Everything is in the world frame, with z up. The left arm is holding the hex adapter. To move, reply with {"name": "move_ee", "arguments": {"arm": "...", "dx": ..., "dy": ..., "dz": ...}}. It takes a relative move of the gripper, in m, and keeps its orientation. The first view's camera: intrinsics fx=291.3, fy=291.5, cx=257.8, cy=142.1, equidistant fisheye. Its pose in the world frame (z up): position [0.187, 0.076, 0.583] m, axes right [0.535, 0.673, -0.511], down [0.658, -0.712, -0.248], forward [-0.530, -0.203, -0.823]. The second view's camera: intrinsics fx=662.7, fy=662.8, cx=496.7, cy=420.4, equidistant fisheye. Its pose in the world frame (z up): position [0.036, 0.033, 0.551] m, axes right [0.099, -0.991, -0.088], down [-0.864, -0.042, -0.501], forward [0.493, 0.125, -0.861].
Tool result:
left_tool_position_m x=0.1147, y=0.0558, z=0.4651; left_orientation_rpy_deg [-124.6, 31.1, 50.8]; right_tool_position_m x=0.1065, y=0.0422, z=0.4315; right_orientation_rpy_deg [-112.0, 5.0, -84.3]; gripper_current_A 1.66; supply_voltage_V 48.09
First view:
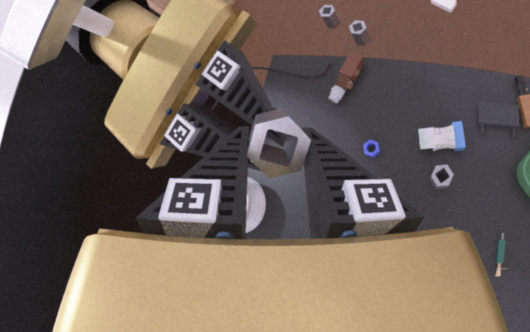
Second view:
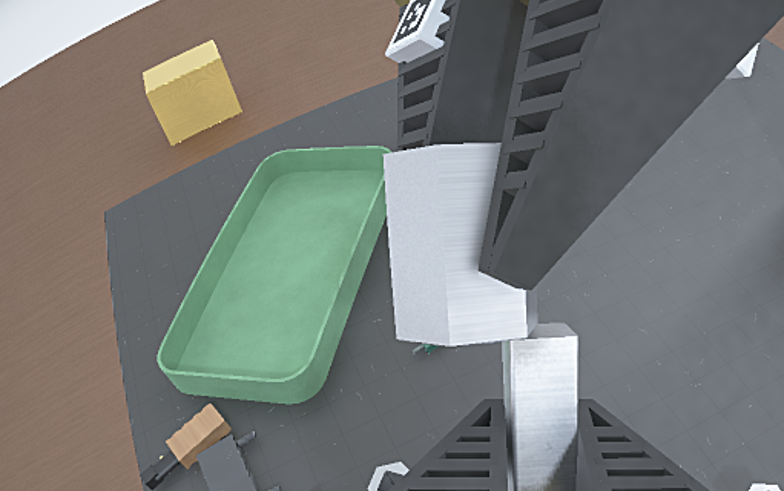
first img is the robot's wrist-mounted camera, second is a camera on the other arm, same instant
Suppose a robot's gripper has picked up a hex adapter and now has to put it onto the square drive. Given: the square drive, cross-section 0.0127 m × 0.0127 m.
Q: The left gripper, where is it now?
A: x=0.1147, y=0.0558, z=0.4651
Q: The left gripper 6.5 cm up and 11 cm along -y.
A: {"name": "move_ee", "arguments": {"arm": "left", "dx": 0.0000, "dy": -0.1100, "dz": 0.0650}}
